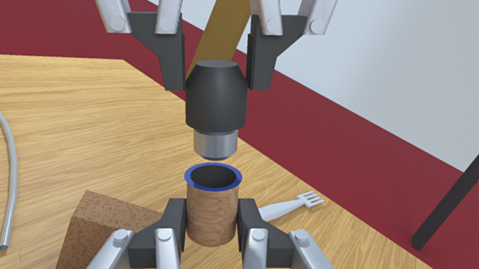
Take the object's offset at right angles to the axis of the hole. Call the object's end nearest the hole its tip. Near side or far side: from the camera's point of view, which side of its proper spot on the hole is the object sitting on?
Far side
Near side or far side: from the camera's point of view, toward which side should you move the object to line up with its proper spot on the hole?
Near side
